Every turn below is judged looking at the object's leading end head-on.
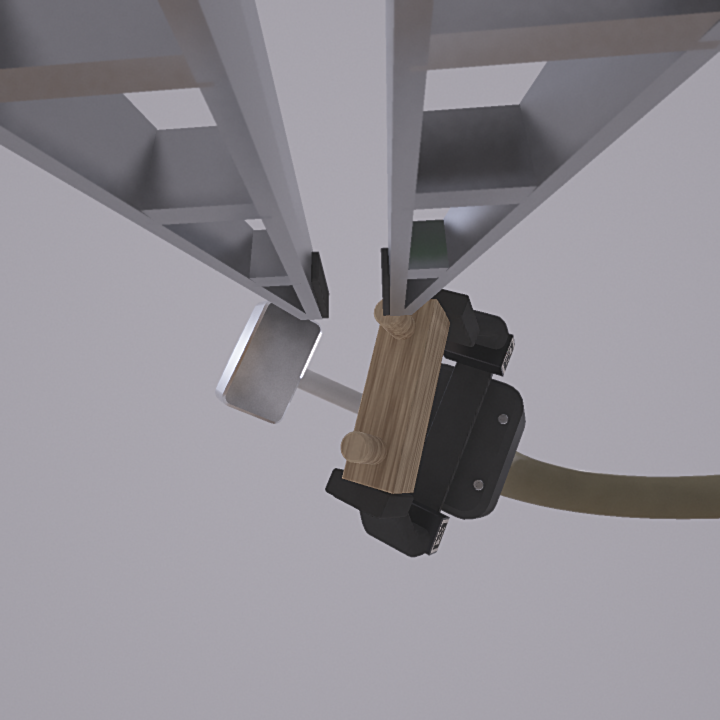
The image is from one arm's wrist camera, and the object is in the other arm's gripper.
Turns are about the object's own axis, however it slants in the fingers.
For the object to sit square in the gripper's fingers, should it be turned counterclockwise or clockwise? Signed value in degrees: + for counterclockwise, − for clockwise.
-9
